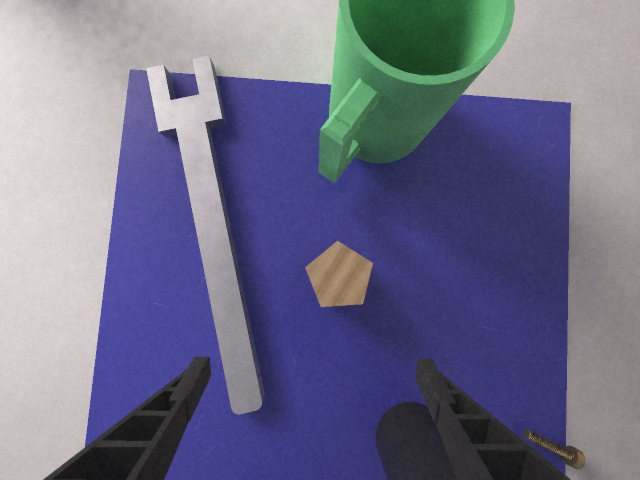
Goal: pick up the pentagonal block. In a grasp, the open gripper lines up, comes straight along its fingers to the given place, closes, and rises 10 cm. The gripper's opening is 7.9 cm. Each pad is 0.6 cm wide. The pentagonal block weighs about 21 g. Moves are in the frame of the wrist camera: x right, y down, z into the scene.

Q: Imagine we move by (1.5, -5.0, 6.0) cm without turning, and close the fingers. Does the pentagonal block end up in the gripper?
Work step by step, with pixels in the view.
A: Open fingertips: (273, 237) and (411, 239)
Their height above the table: 3.0 cm
Way in: clear.
The fingers overlap it by 1.1 cm from their tips.
They meet a corner or a slope.
That's too steep for friction to hold.
Answer: No

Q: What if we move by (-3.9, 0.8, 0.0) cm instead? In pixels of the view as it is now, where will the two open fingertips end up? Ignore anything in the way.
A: (109, 387) and (315, 389)

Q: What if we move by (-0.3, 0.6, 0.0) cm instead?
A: (202, 381) and (407, 383)

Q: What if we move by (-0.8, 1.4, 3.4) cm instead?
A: (217, 367) and (378, 369)

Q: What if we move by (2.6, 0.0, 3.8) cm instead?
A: (288, 336) and (445, 339)

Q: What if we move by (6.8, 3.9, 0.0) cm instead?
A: (387, 467) and (591, 468)

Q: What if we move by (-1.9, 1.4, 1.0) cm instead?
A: (174, 390) and (364, 392)

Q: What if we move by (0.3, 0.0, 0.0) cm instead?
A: (217, 366) and (422, 368)
